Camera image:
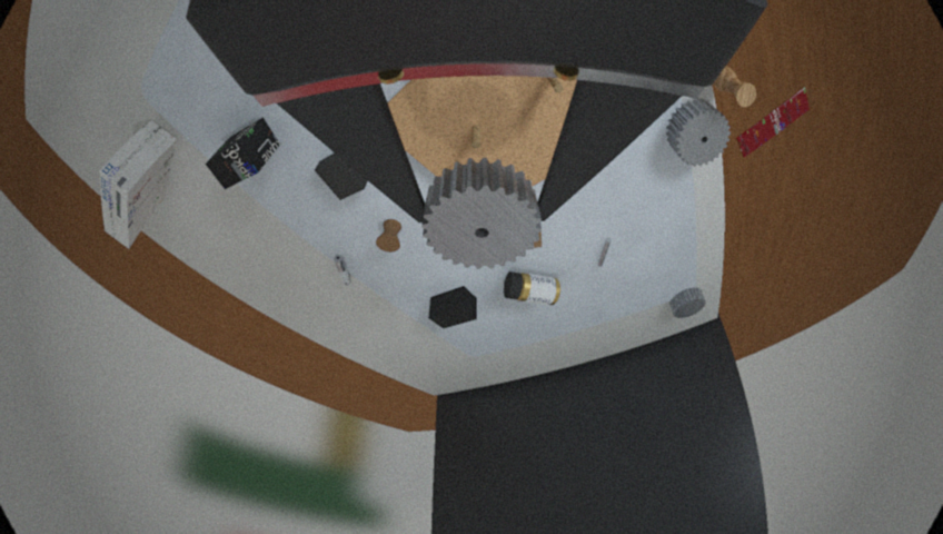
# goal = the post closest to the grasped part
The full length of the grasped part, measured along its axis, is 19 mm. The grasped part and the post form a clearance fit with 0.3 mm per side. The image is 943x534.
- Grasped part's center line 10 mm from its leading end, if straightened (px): [481, 217]
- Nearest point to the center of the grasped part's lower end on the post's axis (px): [476, 212]

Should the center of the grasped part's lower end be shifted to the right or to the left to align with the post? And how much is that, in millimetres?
2.5 mm left
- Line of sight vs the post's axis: 30°

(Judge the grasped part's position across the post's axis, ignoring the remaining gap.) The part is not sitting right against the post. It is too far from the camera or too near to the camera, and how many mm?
Too near to the camera, by 6.0 mm.

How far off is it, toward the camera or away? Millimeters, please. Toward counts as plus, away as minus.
+6.0 mm
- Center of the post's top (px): [476, 144]
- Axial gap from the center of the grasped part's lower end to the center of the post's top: 65.3 mm
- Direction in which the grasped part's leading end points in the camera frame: [0.01, -0.79, 0.61]
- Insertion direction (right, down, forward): [0.01, -0.78, 0.63]

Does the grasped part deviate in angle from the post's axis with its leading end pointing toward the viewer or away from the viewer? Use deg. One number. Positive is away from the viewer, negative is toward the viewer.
-1
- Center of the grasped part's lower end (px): [481, 203]
